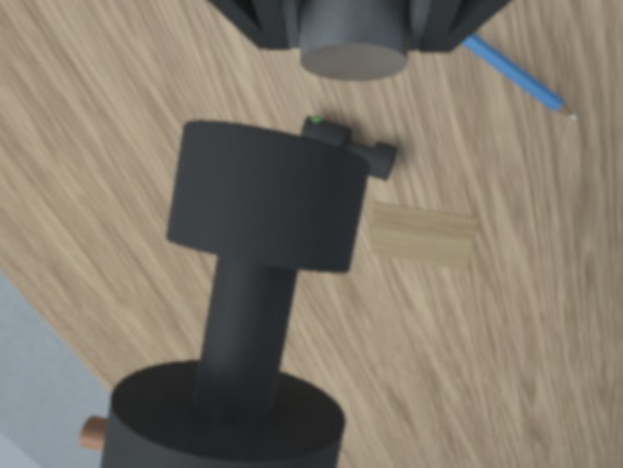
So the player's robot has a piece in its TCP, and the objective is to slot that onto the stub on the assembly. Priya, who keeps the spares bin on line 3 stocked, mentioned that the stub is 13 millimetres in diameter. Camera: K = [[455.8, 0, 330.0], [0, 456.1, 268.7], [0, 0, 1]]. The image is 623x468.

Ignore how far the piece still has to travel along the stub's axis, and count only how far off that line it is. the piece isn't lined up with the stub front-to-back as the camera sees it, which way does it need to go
forward, toward the camera

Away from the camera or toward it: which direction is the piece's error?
Away from the camera.

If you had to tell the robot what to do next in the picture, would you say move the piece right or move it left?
I'd say move it right.

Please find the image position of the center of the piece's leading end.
(280, 146)

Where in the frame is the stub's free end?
(353, 64)

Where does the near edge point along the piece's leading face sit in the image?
(271, 128)

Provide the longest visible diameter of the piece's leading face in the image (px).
191 px

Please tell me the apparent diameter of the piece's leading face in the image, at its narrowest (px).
27 px

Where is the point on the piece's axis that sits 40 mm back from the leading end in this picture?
(229, 427)

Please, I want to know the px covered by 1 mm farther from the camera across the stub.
3.0

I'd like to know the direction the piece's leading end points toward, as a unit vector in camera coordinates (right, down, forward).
[0.19, -0.98, -0.10]

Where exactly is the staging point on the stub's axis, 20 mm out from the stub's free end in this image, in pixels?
(347, 230)

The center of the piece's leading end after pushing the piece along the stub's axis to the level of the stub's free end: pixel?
(281, 76)
